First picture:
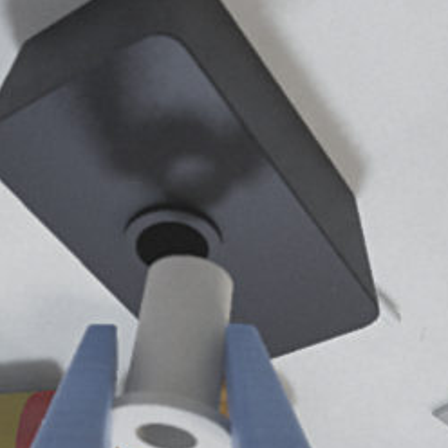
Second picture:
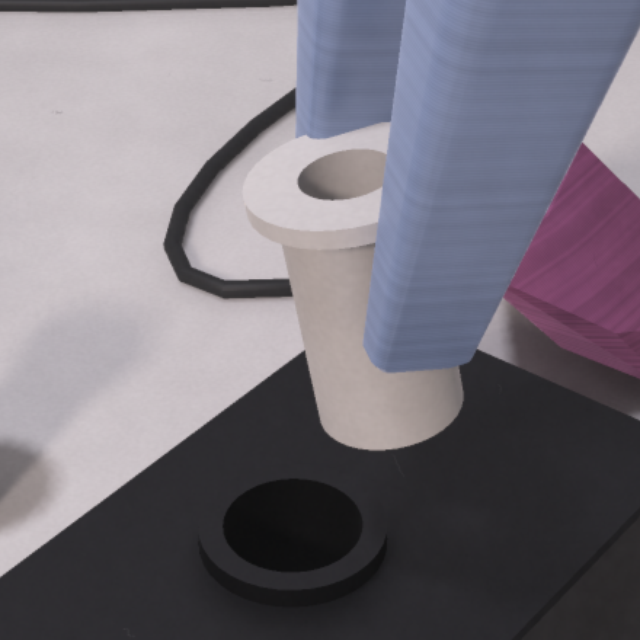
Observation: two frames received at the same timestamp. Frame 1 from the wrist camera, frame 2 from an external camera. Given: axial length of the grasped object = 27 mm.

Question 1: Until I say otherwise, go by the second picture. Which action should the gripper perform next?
Swing the grasped object's back end 10° right, pivoting on its tip. Shift the grasped object 10.2 mm left and 1.2 mm away from the camera. Then push it straight in.
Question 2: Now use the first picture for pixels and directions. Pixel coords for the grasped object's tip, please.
(189, 281)
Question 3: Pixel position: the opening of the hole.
(172, 248)
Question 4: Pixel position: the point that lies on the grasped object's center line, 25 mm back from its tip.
(168, 422)
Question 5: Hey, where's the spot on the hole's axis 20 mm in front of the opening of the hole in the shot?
(164, 328)
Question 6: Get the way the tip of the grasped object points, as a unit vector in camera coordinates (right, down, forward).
[0.16, -0.67, 0.72]
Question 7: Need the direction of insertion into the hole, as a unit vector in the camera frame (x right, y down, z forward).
[0.09, -0.55, 0.83]
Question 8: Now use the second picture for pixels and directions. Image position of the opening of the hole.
(292, 524)
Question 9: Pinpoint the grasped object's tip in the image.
(391, 404)
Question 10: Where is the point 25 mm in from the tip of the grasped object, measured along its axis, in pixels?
(350, 194)
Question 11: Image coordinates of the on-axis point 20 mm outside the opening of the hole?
(290, 375)
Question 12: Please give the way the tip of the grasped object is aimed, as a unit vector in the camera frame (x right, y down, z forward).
[0.17, 0.83, 0.53]
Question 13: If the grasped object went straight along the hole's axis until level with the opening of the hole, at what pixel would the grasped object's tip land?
(388, 531)
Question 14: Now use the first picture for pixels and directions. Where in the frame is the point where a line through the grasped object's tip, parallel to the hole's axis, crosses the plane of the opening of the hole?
(194, 215)
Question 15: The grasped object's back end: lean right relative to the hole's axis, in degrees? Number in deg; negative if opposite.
-4
